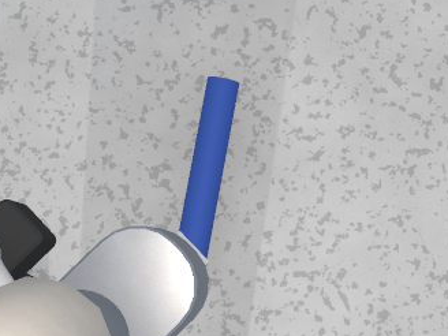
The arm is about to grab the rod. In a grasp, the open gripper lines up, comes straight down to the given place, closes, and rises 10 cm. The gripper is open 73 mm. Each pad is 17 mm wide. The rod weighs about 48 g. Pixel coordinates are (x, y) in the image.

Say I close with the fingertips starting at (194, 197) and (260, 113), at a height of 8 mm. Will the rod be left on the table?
Yes.
